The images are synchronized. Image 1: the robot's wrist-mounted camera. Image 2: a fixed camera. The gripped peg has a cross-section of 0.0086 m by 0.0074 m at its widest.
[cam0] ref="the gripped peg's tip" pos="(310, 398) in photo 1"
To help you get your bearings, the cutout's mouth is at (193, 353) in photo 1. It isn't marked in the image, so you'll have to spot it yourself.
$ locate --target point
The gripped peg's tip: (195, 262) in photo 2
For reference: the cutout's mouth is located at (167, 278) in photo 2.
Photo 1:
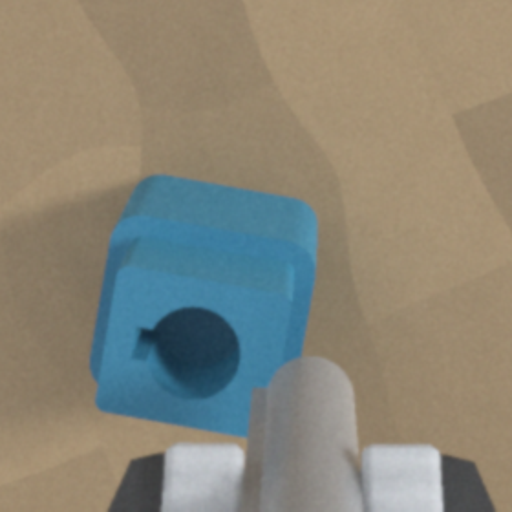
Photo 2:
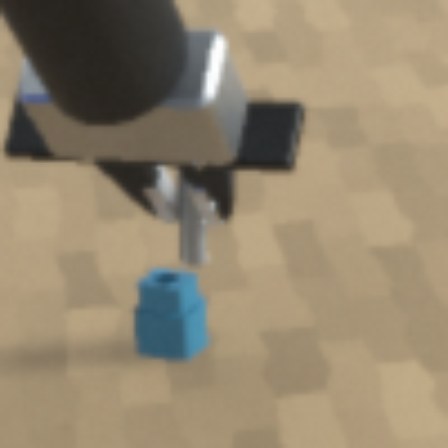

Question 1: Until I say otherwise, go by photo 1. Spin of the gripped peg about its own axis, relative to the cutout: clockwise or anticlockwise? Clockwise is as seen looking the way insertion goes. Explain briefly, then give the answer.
Across its tip, its midline runs from (259, 398) to (360, 399)
Matched to the cutout, that would run from (260, 390) to (360, 407)
So it's rolled about 10° anticlockwise
Answer: Anticlockwise
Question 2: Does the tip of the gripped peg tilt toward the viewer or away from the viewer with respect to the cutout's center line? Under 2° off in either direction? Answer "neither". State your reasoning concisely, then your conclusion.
Tip at (310, 398)
10 mm back along its center line: (310, 447)
If it were straight, that would be at (307, 450)
The difference has a component of 2.6 px toward the viewer
At about 12.62 px/mm, that's 2.6 / 12.62 = 0.2 mm
Its rear end leans asin(0.2 / 10) = 1° that way, so its tip points away from the viewer
Answer: neither
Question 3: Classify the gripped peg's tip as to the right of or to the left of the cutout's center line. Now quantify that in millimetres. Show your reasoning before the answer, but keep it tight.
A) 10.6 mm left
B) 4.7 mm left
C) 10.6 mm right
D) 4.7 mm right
Tip at (310, 398), cutout at (193, 353)
Gap along the axis ≈ 6.7 mm
Pushed straight in, it lands at (311, 368)
Its miss has a component of 119.2 px to the right
Scale that way ≈ 11.28 px/mm
Offset = 119.2 / 11.28 = 10.6 mm
Answer: C
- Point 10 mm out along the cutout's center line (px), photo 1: (181, 398)
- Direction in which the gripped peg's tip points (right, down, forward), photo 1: [0.00, -0.03, 1.00]
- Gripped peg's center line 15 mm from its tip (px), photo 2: (194, 217)
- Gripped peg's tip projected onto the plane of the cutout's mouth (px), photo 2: (197, 281)
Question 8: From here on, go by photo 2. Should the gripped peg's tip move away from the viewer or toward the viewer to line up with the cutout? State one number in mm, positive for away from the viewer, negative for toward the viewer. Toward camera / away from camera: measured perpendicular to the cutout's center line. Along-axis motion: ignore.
4.6
